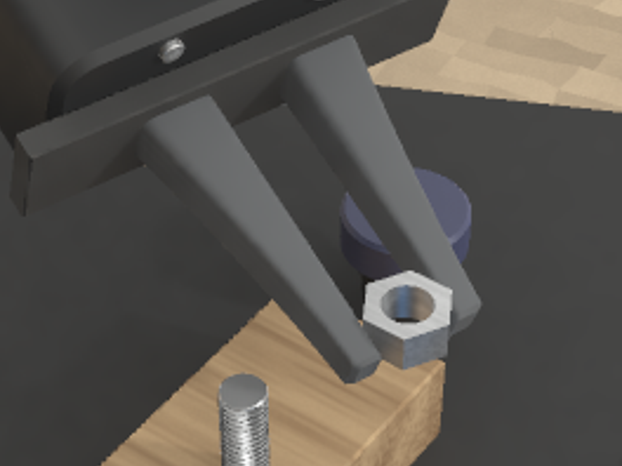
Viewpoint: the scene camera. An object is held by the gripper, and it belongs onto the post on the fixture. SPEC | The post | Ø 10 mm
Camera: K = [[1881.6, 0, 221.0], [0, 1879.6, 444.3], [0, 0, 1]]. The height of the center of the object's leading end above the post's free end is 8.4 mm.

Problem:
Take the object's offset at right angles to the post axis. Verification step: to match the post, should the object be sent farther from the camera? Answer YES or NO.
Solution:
NO
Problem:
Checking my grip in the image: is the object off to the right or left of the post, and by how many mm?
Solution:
Right, 31.0 mm
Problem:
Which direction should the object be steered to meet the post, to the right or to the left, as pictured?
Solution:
It should be steered to the left.
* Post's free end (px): [243, 390]
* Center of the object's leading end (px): [405, 336]
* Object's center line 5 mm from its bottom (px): [406, 317]
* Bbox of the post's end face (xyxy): [218, 372, 267, 409]
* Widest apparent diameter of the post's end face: 50 px
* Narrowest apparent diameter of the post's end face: 36 px
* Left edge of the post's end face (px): [218, 390]
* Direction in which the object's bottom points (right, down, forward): [0.03, 0.66, 0.75]
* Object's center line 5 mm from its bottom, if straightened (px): [406, 317]
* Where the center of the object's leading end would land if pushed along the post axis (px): [404, 366]
